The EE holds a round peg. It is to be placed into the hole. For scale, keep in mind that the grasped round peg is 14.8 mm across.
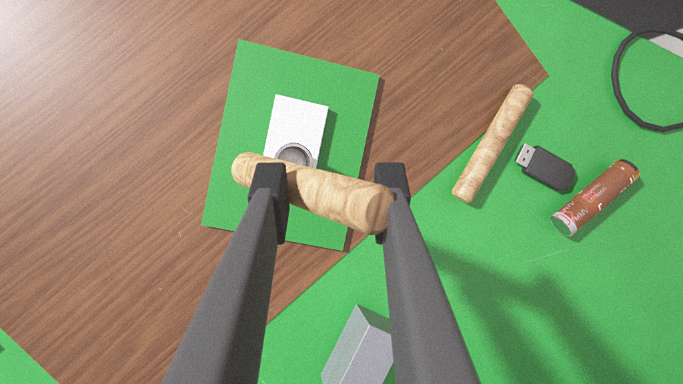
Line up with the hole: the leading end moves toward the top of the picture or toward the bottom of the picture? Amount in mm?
Up, 3 mm
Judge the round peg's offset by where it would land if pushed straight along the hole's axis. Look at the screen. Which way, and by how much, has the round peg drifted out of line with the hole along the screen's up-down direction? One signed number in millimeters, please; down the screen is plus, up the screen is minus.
+3 mm
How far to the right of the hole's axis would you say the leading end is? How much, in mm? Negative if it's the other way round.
-22
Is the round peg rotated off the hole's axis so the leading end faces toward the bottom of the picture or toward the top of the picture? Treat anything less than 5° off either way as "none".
Up
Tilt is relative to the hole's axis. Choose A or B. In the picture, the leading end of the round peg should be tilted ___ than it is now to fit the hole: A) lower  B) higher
A
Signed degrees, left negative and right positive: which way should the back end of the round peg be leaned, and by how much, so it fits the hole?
-29°
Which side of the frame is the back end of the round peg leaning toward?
Right
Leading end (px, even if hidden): (245, 168)
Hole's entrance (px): (293, 162)
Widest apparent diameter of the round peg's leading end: 26 px
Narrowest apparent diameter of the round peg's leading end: 24 px
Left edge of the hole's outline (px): (276, 162)
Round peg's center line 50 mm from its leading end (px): (309, 188)
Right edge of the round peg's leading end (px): (257, 167)
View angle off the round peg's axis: 27°
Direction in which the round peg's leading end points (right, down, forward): [-0.61, -0.18, 0.77]
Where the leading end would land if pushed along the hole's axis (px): (248, 168)
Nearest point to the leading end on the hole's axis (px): (296, 162)
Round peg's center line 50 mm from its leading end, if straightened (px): (237, 169)
